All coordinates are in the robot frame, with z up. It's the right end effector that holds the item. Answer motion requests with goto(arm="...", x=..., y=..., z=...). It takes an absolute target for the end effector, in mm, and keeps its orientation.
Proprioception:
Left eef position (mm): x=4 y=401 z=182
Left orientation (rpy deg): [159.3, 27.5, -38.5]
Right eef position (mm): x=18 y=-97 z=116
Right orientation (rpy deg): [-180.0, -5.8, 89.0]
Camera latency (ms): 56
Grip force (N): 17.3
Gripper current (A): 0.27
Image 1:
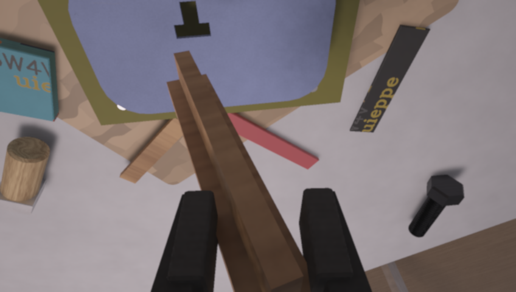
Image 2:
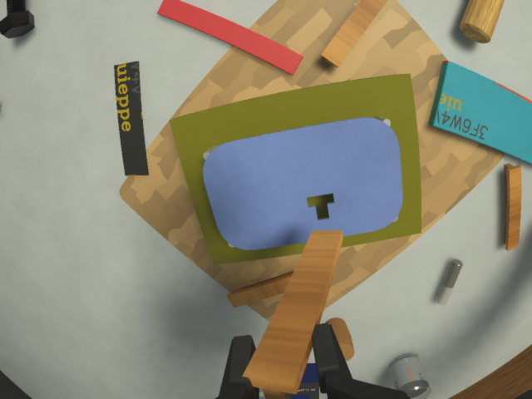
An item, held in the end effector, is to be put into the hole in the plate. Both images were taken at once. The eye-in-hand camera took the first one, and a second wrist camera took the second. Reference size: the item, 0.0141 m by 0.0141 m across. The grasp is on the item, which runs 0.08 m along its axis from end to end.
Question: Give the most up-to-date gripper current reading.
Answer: 0.27 A

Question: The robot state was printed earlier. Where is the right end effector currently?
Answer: x=18 y=-97 z=116
